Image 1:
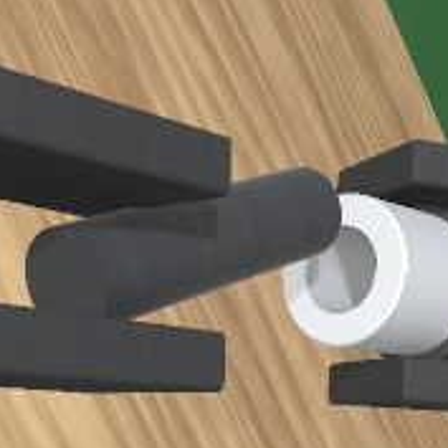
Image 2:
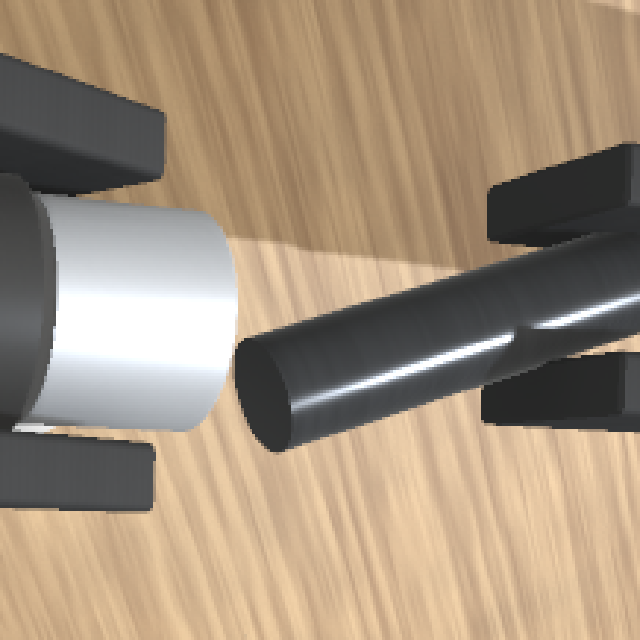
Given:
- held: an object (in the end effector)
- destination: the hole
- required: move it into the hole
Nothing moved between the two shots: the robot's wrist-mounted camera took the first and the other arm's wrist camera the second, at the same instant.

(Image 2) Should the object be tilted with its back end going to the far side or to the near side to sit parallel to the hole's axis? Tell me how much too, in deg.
far side, 1°

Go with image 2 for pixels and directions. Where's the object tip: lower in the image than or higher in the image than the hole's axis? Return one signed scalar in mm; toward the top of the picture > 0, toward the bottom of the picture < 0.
-7.3

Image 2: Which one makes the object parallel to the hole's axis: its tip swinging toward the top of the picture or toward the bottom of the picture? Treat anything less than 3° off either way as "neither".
up

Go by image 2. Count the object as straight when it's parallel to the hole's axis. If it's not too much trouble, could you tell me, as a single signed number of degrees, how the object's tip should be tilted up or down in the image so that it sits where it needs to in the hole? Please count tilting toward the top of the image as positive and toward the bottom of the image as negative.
+19°
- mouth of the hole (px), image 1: [340, 269]
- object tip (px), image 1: [303, 212]
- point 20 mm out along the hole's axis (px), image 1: [254, 251]
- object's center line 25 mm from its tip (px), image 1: [198, 243]
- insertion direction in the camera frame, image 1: [0.69, 0.02, 0.73]
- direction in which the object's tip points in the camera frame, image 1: [0.62, -0.30, 0.73]
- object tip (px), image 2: [261, 395]
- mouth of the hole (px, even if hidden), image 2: [190, 322]
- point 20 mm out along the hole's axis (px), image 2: [352, 335]
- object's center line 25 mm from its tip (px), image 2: [451, 335]
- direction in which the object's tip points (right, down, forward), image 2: [-0.90, 0.31, -0.31]
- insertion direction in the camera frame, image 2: [-0.92, -0.01, -0.39]
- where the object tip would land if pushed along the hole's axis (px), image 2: [187, 391]
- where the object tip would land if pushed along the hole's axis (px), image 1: [339, 221]

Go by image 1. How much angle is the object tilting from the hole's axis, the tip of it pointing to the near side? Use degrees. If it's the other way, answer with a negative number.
-9

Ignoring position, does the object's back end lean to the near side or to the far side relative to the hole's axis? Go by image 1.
near side
